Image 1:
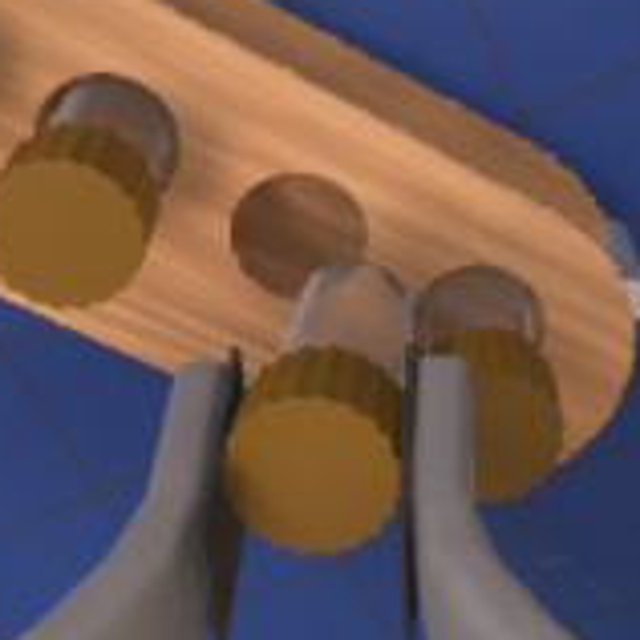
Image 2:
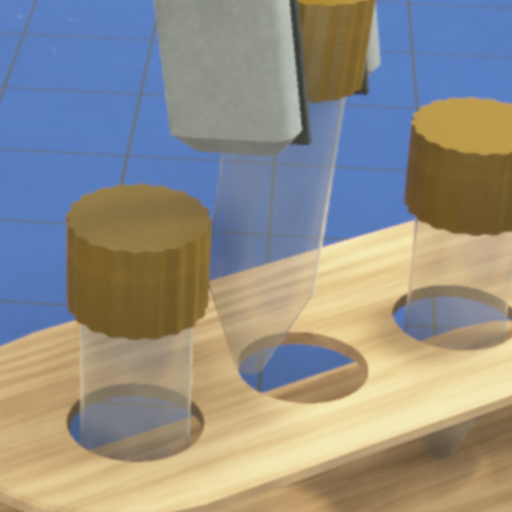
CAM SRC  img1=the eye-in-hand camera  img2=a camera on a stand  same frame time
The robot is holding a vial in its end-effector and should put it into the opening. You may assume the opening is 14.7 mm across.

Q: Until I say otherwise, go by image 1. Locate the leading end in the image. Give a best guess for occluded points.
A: (367, 276)
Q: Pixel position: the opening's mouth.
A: (299, 237)
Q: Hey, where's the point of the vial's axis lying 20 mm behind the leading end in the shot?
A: (345, 353)
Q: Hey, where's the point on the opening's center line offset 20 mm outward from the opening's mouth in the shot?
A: (287, 319)
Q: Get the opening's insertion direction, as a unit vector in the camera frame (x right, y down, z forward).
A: [-0.06, -0.46, 0.89]
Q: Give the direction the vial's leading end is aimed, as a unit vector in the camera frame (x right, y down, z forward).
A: [0.02, -0.42, 0.91]
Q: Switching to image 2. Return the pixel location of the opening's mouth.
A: (302, 366)
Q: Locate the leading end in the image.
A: (248, 367)
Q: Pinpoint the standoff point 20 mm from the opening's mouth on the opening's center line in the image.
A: (313, 208)
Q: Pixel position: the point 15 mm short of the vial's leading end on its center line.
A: (265, 244)
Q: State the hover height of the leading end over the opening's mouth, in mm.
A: 2.8
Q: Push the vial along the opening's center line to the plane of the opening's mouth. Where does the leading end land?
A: (247, 388)
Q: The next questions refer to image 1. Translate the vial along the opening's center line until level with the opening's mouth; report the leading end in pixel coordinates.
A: (367, 265)
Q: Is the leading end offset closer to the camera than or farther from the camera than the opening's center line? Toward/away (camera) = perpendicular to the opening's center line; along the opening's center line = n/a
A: farther
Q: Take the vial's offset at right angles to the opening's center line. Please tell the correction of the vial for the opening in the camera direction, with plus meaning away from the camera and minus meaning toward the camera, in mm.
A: -2.5 mm
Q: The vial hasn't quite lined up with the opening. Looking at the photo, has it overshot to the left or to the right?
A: It has overshot to the right.
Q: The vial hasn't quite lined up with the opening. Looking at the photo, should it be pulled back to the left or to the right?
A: It should be pulled back to the left.
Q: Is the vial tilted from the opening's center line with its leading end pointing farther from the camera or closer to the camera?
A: farther
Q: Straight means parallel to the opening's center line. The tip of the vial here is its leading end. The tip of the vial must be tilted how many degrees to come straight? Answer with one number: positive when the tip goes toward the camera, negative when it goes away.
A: +2°
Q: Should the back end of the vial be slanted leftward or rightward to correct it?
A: It should be slanted rightward.
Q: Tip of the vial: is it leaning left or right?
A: Right.
